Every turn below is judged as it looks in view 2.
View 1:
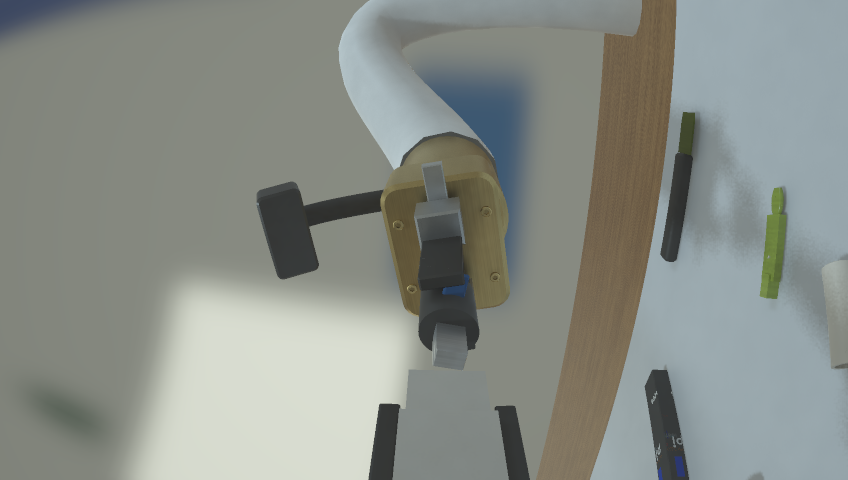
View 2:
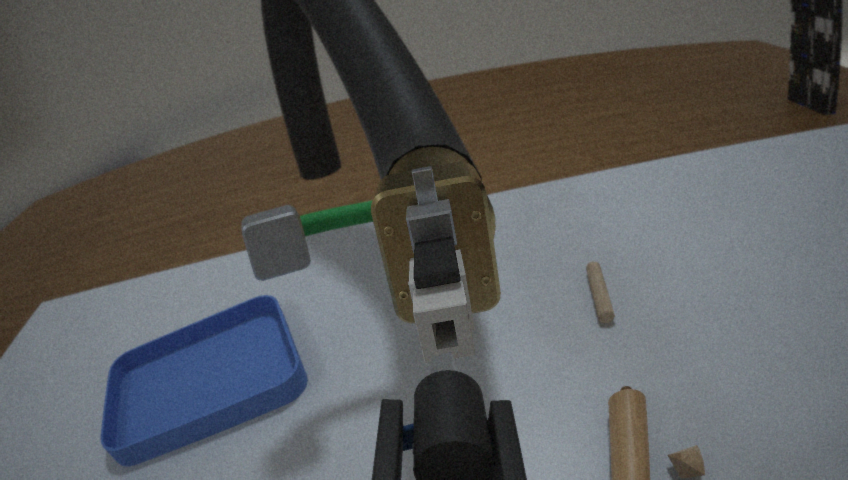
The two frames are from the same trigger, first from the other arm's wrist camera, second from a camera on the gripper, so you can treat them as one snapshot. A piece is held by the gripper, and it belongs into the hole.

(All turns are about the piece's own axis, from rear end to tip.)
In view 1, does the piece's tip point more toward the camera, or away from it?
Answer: toward
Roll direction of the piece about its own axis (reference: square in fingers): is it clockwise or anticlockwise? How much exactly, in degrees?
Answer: 21° anticlockwise
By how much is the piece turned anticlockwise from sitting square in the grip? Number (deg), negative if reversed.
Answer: 21
